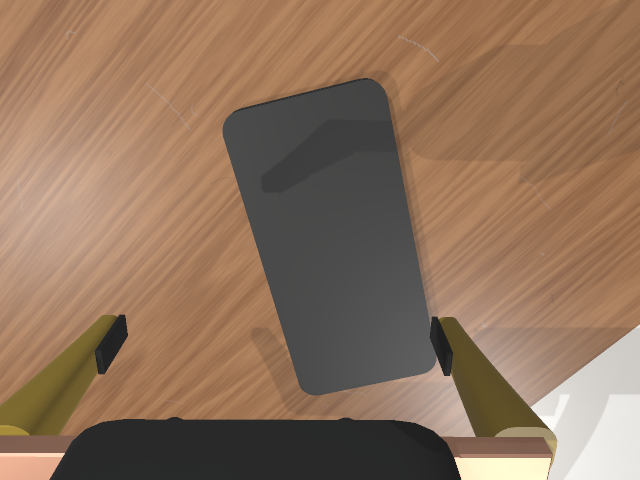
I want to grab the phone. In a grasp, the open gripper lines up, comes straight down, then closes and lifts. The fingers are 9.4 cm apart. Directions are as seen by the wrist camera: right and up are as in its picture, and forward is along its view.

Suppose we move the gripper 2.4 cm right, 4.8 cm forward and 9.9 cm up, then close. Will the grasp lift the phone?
No.

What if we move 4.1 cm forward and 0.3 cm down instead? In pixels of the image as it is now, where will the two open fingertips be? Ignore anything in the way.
(165, 314) and (408, 316)

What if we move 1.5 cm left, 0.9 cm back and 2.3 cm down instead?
(62, 408) and (384, 409)
